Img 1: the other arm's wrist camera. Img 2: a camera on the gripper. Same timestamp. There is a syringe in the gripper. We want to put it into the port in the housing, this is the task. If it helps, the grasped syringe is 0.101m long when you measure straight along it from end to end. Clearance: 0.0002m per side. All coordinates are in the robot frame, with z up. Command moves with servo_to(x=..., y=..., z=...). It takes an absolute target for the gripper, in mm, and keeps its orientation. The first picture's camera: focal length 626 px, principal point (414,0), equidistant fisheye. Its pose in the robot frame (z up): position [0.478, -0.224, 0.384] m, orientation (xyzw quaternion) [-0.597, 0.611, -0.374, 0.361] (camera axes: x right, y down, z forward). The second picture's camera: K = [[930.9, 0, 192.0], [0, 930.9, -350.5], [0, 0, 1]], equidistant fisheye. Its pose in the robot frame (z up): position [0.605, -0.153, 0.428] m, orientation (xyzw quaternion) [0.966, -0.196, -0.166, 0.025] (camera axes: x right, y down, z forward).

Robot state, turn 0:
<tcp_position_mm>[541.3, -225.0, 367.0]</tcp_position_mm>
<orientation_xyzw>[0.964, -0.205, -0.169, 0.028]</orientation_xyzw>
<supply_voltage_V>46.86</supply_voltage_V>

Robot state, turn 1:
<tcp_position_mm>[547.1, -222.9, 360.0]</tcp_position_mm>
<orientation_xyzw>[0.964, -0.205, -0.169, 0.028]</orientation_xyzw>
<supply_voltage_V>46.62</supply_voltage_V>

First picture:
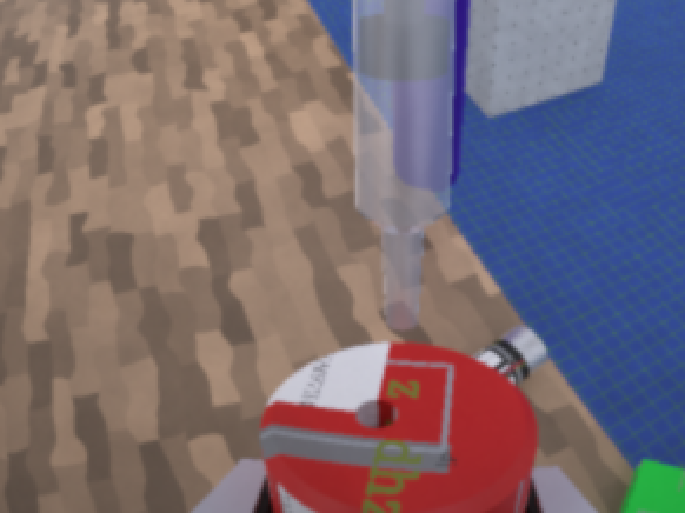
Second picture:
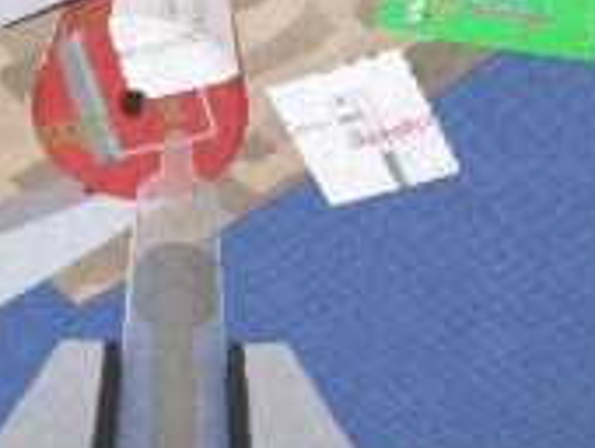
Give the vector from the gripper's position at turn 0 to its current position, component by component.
[5.8, 2.1, -7.0]
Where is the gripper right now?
[547.1, -222.9, 360.0]
